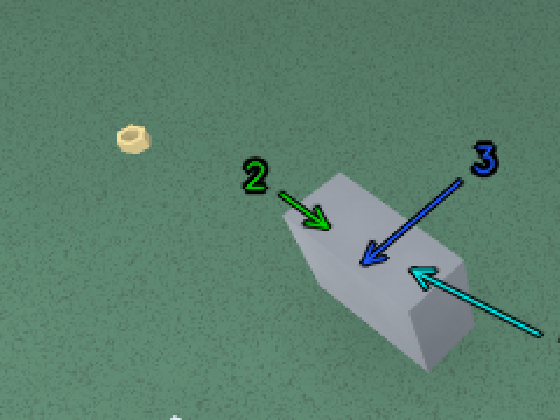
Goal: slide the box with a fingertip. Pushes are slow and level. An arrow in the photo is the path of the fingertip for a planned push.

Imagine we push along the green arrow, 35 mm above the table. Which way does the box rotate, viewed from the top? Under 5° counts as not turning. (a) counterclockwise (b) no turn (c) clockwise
b
